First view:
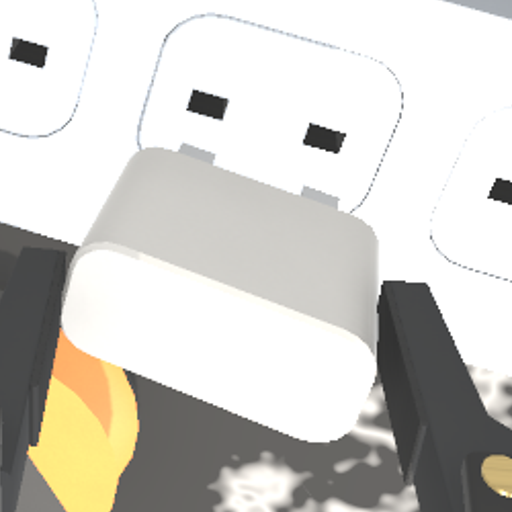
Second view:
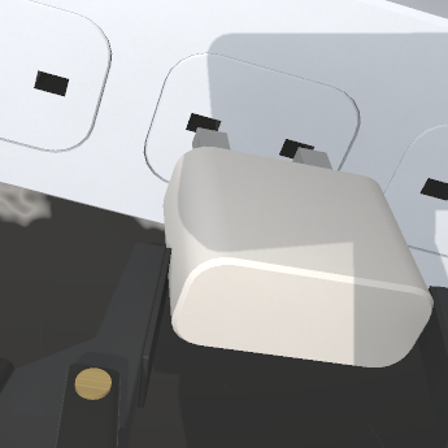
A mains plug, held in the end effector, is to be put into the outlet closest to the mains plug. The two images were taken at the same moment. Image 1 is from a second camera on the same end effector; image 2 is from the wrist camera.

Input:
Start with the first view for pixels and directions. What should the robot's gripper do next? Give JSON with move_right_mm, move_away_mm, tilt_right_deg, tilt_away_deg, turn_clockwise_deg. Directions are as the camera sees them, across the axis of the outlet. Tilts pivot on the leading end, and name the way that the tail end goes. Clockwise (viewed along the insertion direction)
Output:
{"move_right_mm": 1.4, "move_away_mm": -5.2, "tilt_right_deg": 7, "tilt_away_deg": 2, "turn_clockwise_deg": 0}

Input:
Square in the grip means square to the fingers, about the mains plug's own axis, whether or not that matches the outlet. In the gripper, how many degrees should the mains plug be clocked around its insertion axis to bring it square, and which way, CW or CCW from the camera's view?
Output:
11° CCW

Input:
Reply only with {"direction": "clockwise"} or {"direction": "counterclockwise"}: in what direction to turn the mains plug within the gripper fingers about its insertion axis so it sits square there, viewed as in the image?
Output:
{"direction": "counterclockwise"}

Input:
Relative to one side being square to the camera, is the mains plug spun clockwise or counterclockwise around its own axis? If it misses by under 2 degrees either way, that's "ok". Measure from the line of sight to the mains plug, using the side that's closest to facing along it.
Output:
Clockwise
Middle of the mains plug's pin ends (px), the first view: [256, 177]
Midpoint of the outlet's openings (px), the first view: [265, 121]
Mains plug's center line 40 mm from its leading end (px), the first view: [217, 316]
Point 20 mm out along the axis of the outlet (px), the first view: [265, 177]
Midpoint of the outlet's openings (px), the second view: [250, 138]
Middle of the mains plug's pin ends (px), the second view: [259, 146]
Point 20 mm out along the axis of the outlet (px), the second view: [253, 192]
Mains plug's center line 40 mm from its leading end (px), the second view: [297, 289]
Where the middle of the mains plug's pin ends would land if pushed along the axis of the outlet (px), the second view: [257, 118]
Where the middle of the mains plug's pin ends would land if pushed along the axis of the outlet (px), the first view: [257, 146]

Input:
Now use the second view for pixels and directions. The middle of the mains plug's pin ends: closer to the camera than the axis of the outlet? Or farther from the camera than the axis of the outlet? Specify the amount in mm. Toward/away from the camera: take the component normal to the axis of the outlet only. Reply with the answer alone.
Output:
Closer, 5 mm

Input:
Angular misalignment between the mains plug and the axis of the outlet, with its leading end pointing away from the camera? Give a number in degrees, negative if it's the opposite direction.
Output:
-3

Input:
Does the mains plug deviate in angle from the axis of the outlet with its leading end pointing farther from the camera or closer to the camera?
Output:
Closer
